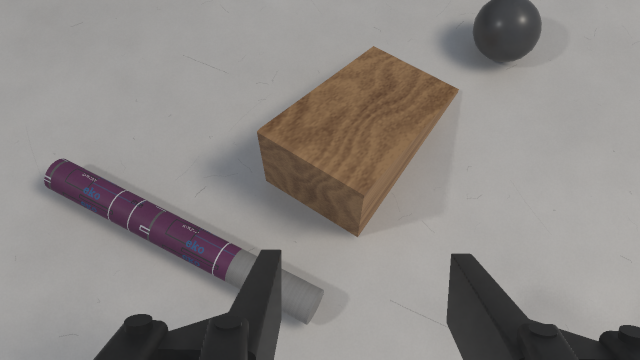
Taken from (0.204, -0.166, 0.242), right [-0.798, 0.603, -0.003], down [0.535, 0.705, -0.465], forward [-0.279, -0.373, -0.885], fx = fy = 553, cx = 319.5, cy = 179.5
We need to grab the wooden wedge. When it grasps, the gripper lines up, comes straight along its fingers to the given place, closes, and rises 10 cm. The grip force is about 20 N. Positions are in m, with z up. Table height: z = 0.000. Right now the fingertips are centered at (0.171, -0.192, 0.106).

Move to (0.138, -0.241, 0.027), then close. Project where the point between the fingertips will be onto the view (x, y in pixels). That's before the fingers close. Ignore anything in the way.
(339, 208)

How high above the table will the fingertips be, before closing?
0.027 m

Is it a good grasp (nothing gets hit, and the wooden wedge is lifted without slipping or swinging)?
No

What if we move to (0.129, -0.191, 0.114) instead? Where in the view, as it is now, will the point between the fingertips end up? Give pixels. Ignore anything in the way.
(495, 185)

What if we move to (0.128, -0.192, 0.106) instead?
(485, 195)
